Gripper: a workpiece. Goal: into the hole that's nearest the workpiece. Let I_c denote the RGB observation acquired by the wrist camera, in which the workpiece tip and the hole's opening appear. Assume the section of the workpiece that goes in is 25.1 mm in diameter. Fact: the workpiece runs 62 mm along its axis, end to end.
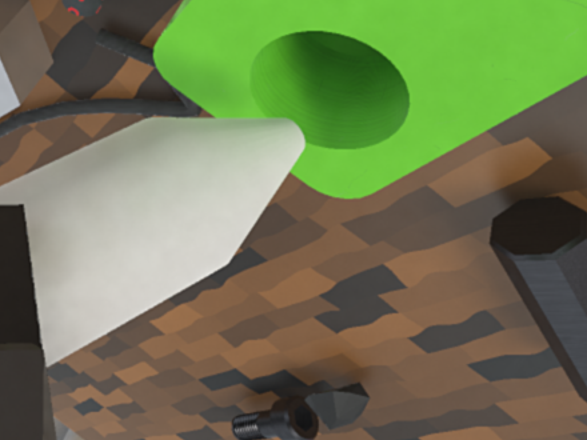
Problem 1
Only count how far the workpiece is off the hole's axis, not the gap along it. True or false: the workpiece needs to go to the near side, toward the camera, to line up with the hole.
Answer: True

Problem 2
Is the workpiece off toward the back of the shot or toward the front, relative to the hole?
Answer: Toward the back

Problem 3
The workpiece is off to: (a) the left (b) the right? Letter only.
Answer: a

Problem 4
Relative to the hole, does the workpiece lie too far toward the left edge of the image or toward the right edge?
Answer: It lies too far toward the left edge.

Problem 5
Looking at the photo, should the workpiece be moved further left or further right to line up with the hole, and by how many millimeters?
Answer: Further right, 2.6 mm

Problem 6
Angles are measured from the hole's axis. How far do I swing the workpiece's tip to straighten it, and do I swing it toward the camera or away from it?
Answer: 1.8°, away from the camera

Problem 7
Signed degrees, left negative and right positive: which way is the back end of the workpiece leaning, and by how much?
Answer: -31.8°

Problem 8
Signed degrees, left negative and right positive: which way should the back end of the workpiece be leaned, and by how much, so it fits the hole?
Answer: +31.8°

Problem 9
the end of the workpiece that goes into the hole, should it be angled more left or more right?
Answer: left
